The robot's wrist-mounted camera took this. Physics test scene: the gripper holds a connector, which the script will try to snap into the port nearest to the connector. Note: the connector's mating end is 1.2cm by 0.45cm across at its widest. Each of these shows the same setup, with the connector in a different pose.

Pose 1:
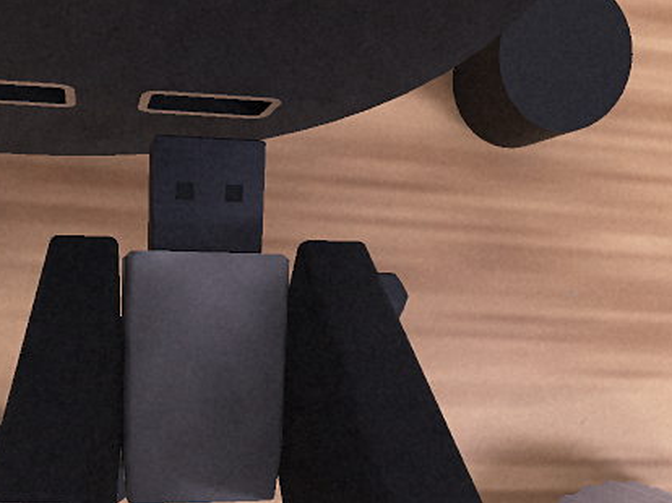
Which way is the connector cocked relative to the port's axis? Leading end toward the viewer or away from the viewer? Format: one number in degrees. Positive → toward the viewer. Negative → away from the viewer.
0
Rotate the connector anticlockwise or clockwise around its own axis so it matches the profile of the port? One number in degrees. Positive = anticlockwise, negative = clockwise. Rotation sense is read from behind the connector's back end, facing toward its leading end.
0
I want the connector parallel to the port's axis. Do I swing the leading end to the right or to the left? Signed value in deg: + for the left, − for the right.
0

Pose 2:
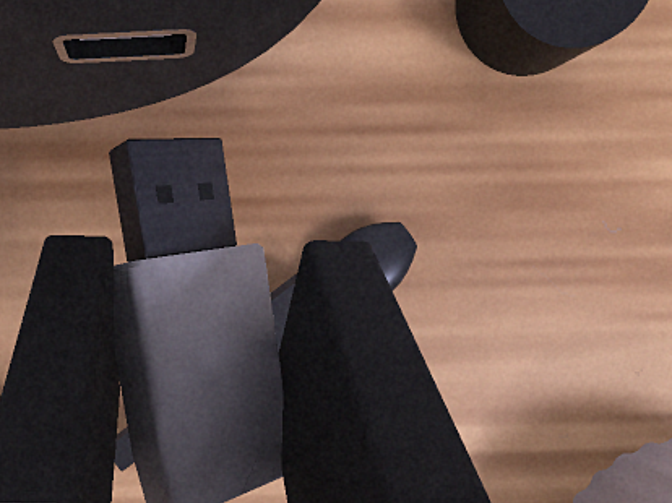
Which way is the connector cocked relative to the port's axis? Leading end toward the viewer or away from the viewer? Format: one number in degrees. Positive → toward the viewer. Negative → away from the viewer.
1
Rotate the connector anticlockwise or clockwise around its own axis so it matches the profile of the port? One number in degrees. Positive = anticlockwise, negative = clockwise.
31
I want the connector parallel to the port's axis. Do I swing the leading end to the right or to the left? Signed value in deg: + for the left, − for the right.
-6

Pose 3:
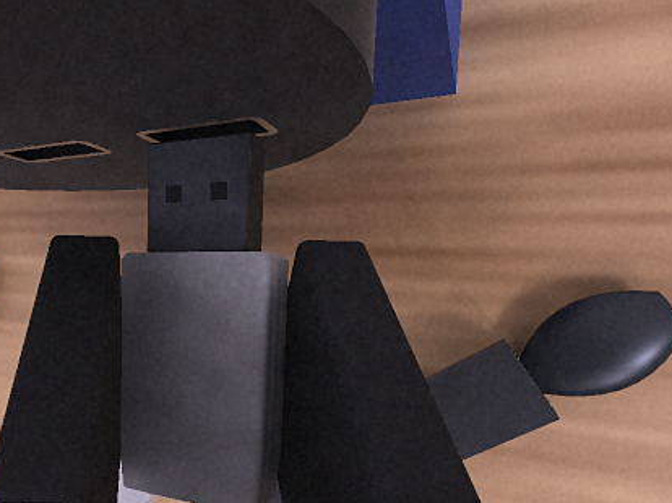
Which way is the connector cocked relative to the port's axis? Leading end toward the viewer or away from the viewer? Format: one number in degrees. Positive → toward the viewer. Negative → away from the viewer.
0
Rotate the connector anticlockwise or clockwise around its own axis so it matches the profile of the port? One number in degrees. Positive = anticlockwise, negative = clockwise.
0
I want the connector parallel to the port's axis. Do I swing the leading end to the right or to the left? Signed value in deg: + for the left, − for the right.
0
